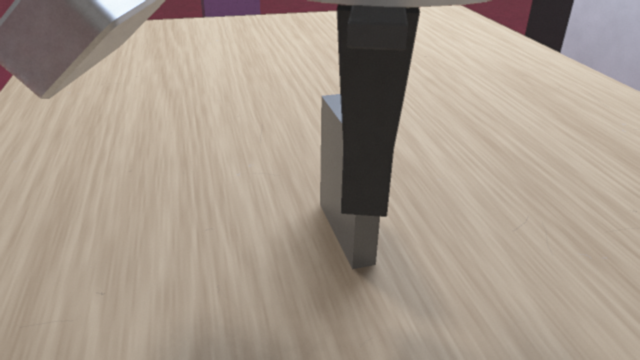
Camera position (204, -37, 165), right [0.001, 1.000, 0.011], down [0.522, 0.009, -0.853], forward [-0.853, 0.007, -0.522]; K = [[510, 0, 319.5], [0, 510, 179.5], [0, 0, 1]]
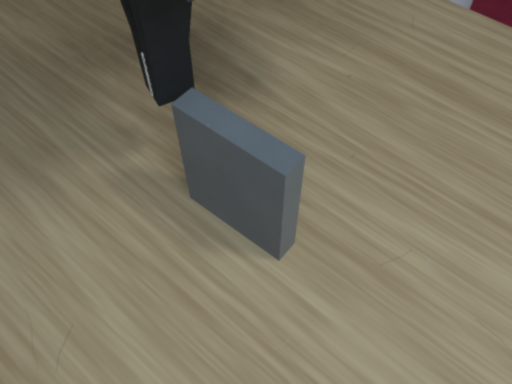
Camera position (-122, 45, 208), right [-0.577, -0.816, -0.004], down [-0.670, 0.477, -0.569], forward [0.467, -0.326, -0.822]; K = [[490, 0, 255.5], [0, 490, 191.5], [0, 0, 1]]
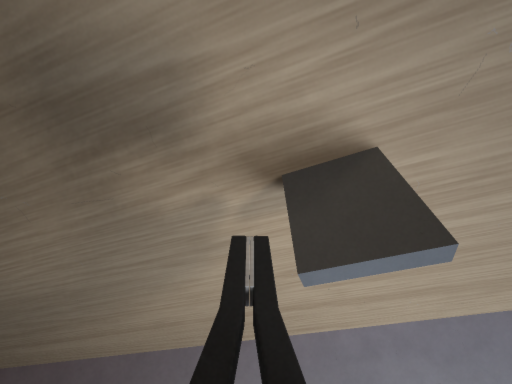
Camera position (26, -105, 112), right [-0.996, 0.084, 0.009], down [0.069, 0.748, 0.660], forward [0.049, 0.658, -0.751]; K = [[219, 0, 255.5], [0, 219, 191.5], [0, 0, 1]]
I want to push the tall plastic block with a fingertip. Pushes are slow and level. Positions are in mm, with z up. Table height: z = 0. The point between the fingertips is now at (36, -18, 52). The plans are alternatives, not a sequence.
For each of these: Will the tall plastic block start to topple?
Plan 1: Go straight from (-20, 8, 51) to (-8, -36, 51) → Yes.
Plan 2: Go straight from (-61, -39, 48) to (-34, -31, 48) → No.
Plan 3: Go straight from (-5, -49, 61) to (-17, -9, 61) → Yes.
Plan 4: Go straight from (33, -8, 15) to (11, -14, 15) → No.
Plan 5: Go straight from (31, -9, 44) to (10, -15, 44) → No.
